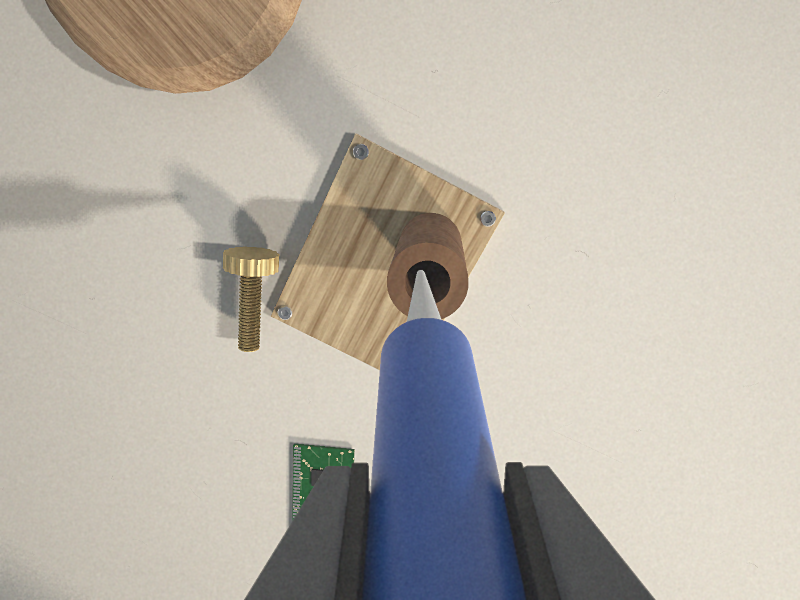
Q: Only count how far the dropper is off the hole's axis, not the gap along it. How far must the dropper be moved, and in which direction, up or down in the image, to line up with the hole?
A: 11.0 mm down
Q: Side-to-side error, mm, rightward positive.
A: -1.4 mm
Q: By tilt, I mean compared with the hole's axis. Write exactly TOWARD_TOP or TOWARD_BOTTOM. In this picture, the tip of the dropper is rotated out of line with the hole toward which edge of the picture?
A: TOWARD_TOP
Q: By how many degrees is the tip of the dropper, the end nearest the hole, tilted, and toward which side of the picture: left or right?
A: 3° to the left
